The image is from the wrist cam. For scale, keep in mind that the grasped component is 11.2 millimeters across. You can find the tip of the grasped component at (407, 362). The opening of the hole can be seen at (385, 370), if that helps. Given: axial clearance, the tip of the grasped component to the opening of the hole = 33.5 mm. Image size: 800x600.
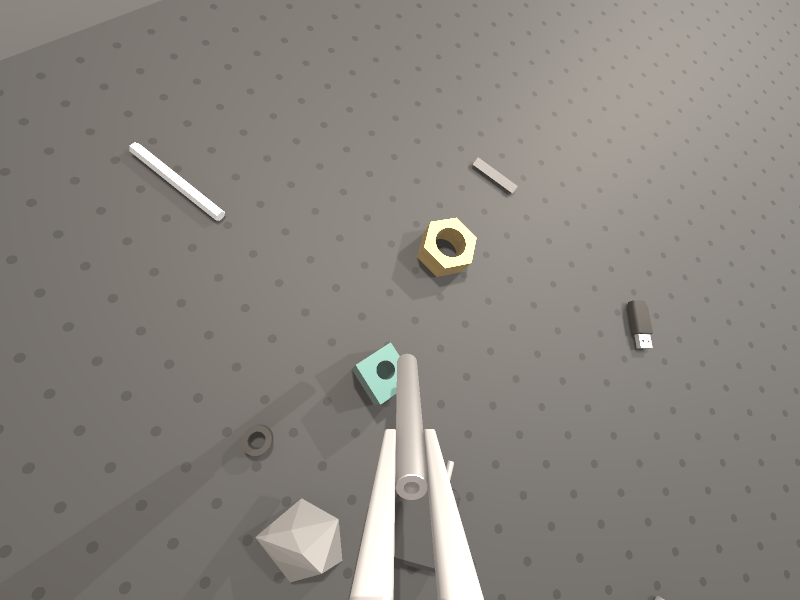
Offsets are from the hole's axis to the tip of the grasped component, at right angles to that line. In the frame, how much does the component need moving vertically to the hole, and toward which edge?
1.3 mm, toward the bottom edge

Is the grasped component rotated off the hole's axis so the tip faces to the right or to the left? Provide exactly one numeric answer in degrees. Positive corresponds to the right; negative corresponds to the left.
10

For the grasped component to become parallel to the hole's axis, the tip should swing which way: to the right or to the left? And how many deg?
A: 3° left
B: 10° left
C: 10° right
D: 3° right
B

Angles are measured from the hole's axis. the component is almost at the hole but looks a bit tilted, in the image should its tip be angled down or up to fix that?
its tip should be angled down.

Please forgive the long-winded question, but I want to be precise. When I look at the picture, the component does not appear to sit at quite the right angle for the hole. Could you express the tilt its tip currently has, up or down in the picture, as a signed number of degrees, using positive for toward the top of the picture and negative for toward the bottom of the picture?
+35°

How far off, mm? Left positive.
-6.0 mm

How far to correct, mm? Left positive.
6.0 mm
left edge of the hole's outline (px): (376, 369)
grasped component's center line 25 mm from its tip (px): (407, 387)
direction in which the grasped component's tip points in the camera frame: [0.00, -0.32, 0.95]
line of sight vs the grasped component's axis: 29°
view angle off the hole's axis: 11°
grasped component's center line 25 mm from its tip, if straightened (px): (418, 357)
